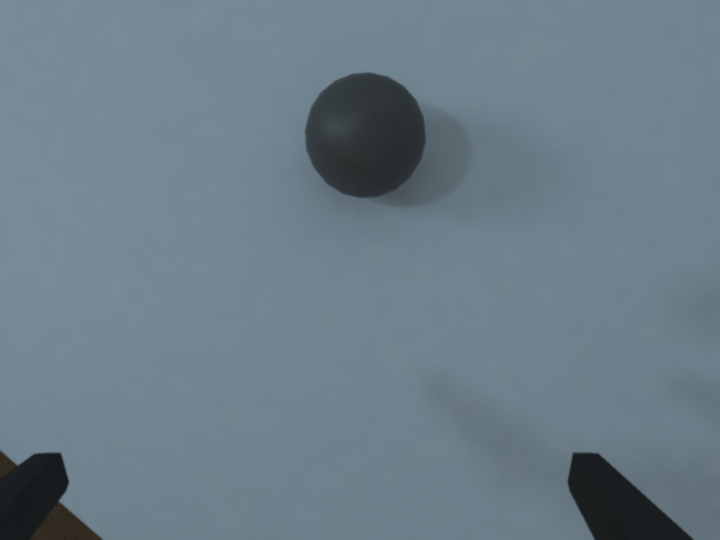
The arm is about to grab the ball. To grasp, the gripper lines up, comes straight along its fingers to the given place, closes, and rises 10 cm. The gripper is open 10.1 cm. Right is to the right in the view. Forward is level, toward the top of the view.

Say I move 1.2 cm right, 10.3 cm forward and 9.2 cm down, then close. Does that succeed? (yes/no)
yes
